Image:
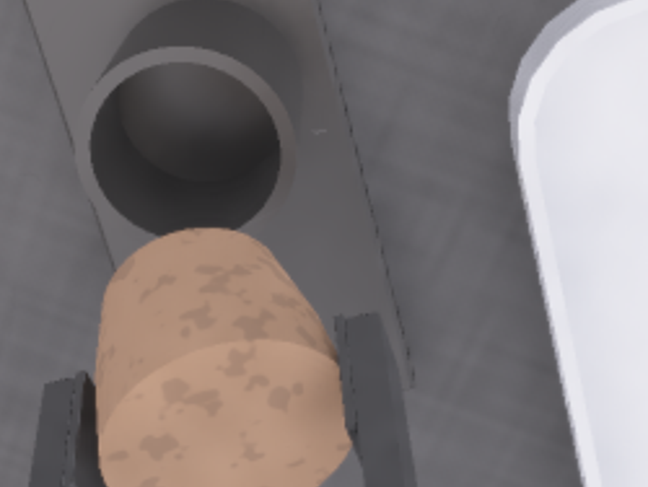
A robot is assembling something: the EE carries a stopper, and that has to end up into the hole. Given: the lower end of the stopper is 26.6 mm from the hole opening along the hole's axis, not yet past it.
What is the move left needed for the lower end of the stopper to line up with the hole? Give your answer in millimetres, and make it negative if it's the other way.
6.7
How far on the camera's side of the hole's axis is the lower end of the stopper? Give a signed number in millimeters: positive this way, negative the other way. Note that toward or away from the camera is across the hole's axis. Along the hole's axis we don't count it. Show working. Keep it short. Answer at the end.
Leading end at (194, 300), hole at (184, 154)
Gap along the axis ≈ 26.6 mm
Pushed straight in, it lands at (216, 210)
Its miss has a component of 45.7 px away from the camera
Scale that way ≈ 6.3 px/mm
Offset = 45.7 / 6.3 = 7.3 mm
Final answer: -7.3
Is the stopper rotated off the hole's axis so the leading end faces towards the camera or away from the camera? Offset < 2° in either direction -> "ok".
towards
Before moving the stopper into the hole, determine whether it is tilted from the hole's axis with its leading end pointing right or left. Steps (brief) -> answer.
Leading end at (194, 300)
20 mm back along its center line: (227, 423)
If it were straight, that would be at (171, 392)
The difference has a component of 63.6 px right
At about 9.23 px/mm, that's 63.6 / 9.23 = 6.9 mm
Its rear end leans asin(6.9 / 20) = 20° that way, so its leading end points left
Final answer: left
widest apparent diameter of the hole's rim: 192 px
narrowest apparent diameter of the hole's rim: 176 px
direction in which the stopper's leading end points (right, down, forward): [-0.20, -0.52, 0.83]
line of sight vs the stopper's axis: 43°
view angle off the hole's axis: 23°
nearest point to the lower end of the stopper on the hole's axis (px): (156, 235)
